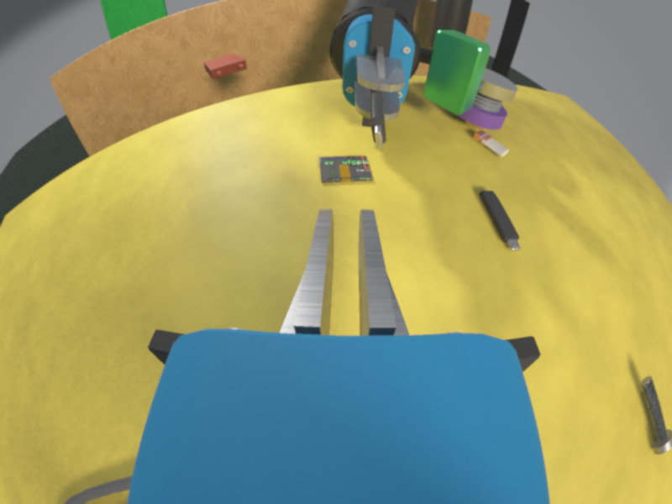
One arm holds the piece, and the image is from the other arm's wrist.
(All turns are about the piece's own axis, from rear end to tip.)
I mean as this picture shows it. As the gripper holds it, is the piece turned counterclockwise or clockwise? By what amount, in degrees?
Counterclockwise, 15°

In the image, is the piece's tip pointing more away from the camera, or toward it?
Toward
